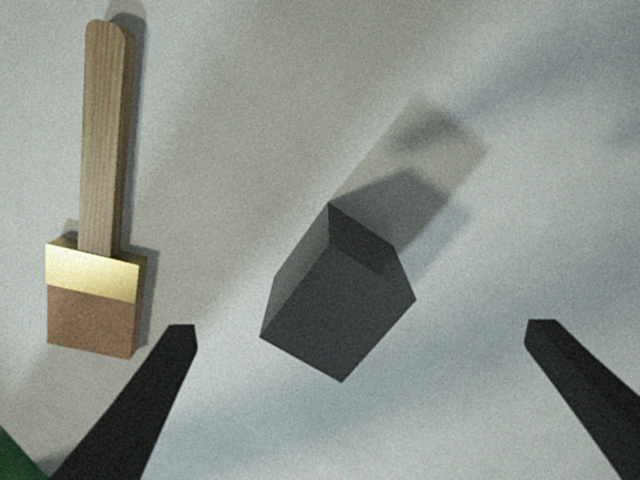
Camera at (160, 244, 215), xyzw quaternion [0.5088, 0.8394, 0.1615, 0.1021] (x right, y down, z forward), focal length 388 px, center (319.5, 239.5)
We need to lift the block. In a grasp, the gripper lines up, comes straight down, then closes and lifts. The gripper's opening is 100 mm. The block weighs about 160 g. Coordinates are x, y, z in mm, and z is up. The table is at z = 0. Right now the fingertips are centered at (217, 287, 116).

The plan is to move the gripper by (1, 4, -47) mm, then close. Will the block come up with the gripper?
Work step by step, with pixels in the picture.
Open fingertips: (239, 273) and (478, 269)
Their height above the table: 69 mm
Way in: clear.
Between the pads: nothing. They close 6 mm short of it.
Answer: No

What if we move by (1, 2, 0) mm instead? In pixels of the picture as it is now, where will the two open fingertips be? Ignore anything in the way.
(200, 340) and (528, 335)

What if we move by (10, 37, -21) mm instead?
(294, 358) and (559, 355)

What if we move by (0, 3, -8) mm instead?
(212, 323) and (520, 319)

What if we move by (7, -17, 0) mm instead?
(136, 331) and (466, 326)

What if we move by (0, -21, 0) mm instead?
(130, 308) and (469, 303)

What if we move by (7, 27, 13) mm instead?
(261, 414) and (607, 411)

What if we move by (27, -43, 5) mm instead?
(25, 357) and (360, 352)

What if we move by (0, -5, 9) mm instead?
(172, 347) and (527, 342)
